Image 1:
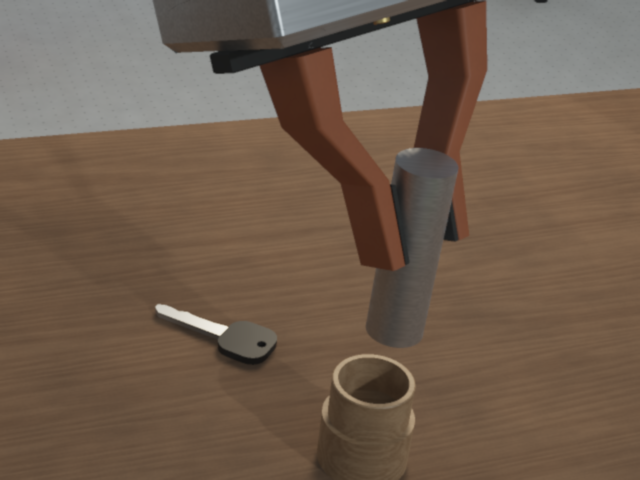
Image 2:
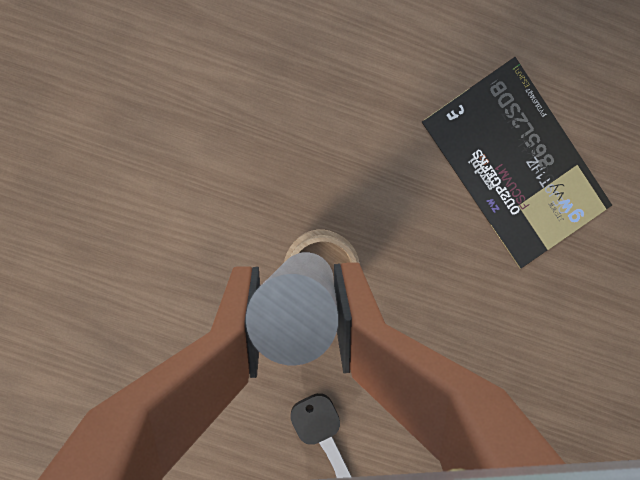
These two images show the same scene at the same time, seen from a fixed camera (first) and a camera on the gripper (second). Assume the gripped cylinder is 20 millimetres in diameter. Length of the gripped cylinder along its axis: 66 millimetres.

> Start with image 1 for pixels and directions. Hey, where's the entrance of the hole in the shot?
(373, 380)
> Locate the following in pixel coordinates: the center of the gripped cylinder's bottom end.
(394, 330)
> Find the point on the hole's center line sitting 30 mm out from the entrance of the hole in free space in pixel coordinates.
(384, 311)
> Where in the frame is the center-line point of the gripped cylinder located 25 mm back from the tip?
(406, 269)
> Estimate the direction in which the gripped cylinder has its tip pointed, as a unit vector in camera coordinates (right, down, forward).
[-0.12, 0.85, 0.52]
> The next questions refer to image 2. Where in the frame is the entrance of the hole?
(322, 272)
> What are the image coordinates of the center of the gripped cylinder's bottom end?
(305, 280)
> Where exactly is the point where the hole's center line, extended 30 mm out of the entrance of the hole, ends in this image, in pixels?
(325, 283)
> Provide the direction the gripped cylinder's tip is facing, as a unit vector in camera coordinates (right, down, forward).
[0.01, -0.04, 1.00]
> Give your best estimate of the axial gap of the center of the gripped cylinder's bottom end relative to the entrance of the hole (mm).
19.0
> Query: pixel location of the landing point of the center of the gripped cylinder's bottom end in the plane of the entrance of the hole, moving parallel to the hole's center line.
(306, 273)
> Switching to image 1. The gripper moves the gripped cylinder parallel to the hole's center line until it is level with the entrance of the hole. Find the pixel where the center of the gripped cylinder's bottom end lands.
(387, 372)
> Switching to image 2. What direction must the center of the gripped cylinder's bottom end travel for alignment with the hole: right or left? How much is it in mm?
6.7 mm right
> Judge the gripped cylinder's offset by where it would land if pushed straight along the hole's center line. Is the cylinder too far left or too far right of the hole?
left
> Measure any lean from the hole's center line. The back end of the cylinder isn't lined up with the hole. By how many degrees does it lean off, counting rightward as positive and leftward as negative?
-2°
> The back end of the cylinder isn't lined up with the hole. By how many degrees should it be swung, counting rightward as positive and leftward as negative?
+2°
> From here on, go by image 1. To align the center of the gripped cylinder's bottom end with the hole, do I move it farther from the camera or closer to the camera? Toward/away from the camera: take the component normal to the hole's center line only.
Closer
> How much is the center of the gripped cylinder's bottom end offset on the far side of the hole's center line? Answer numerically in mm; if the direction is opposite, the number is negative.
5.2
